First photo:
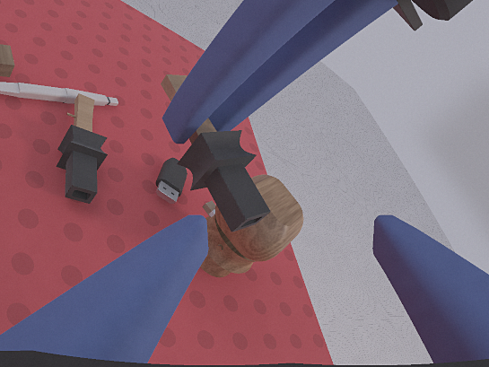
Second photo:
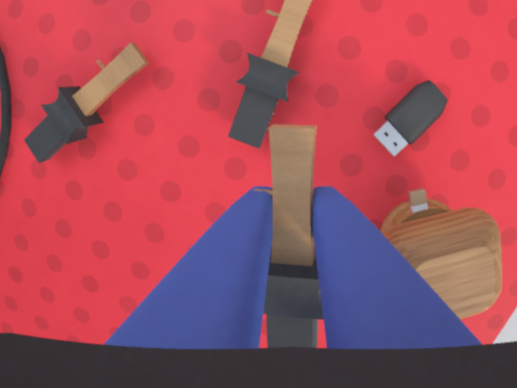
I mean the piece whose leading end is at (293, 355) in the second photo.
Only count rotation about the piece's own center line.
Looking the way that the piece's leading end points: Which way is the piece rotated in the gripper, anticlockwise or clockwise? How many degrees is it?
10 degrees clockwise
